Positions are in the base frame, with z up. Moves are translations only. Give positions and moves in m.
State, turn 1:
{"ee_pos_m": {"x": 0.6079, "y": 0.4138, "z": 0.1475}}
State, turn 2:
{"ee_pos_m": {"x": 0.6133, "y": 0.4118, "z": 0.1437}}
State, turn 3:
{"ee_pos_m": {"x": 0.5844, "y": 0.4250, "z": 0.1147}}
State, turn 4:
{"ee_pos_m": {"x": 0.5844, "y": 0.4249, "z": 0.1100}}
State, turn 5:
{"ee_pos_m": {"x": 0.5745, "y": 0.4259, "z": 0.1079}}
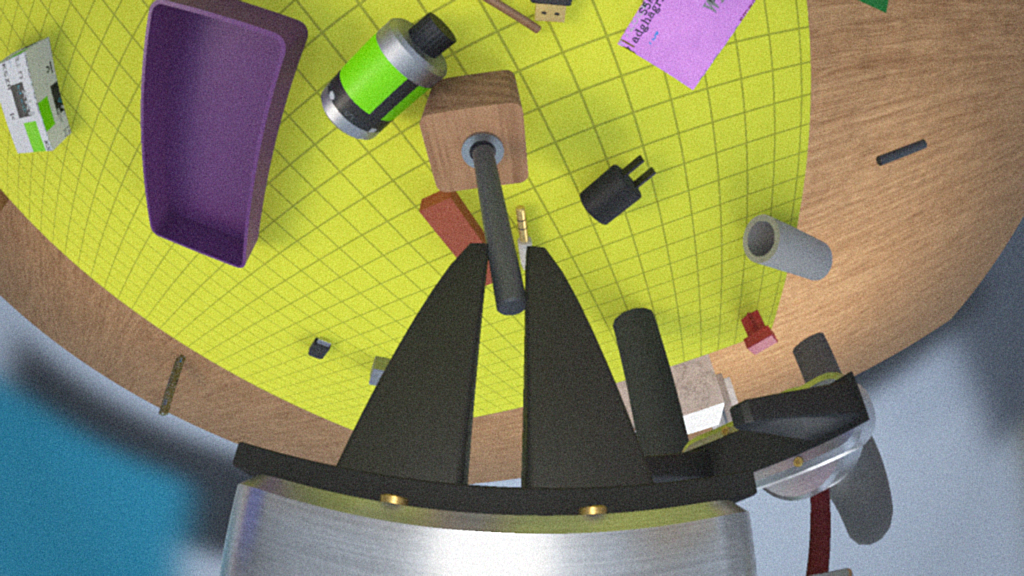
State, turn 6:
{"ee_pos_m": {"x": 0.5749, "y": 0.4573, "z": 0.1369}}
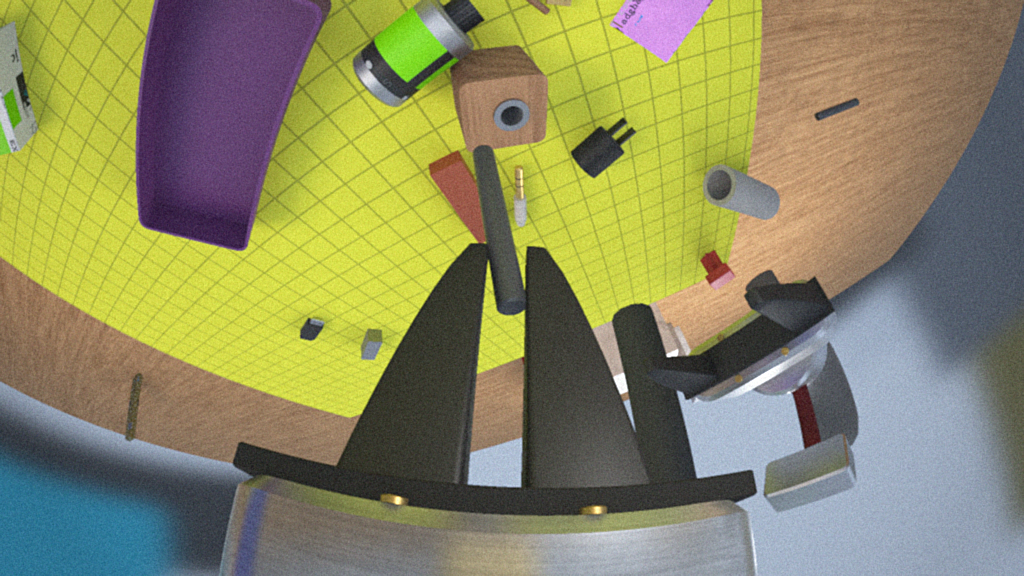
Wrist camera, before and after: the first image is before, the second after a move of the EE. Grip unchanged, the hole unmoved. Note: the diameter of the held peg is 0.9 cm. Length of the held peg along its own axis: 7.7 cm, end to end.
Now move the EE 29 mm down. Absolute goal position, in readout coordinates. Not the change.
{"x": 0.5749, "y": 0.4573, "z": 0.1079}
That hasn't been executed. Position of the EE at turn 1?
{"x": 0.6079, "y": 0.4138, "z": 0.1475}
